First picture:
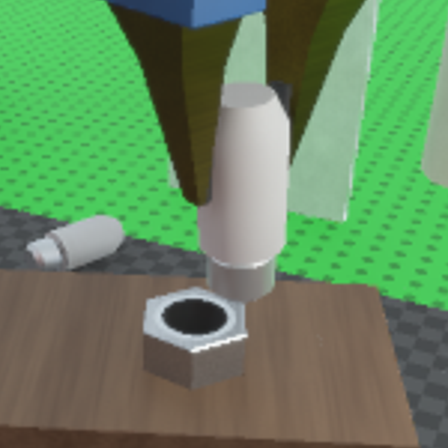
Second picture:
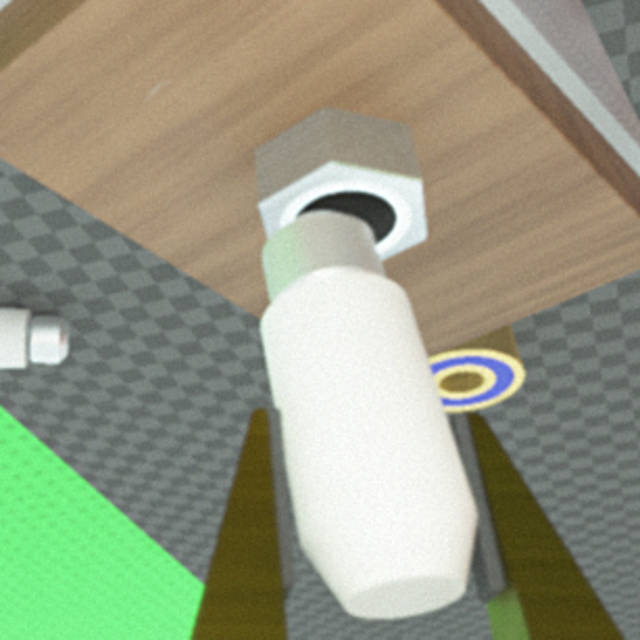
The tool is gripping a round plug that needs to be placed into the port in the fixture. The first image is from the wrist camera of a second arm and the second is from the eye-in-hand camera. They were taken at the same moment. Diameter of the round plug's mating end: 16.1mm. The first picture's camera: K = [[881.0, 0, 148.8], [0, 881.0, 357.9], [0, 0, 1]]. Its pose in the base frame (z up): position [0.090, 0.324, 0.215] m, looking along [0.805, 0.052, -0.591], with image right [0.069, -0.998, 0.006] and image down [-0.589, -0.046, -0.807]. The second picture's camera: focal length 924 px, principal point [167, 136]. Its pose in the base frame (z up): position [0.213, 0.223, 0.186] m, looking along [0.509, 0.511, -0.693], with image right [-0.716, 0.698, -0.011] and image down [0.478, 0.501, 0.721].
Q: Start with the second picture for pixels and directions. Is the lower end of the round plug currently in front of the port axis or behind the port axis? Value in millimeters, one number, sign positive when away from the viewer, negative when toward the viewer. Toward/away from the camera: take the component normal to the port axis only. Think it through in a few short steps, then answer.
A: The second picture: tip at [314, 236], port at [344, 223]
The first picture: tip at [241, 289], port at [195, 316]
Let g be the gap along the axis, d the offset away from the second picture's camera, and s the offset to the right in the second picture
s ≈ -4.8 mm
In the second picture it looks 1.3 mm out along the axis: 0.79 g + 0.61 d + 0.01 s = 1.3
In the first picture it looks 10.9 mm across the axis (right is positive): -0.84 d - 0.54 s = 10.9
Solving: g = 9.3 mm, d = -9.9 mm
So: -9.9
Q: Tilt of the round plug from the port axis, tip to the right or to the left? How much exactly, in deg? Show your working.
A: Tip at [314, 236]
30 mm back along its center line: [362, 429]
If it were straight, that would be at [338, 431]
The difference has a component of 23.9 px to the right
At about 8.25 px/mm, that's 23.9 / 8.25 = 2.9 mm
Its back end leans asin(2.9 / 30) = 6° that way, so its tip points to the left
So: Left, 6 degrees
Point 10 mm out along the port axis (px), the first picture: [196, 282]
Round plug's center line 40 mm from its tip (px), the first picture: [242, 136]
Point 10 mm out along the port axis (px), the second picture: [352, 275]
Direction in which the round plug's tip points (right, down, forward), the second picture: [-0.09, -0.71, 0.70]
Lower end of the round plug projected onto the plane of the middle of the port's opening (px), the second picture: [308, 187]
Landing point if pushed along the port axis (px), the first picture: [238, 321]
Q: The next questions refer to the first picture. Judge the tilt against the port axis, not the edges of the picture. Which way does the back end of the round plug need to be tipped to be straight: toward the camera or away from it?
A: The back end needs to be tipped away from the camera.
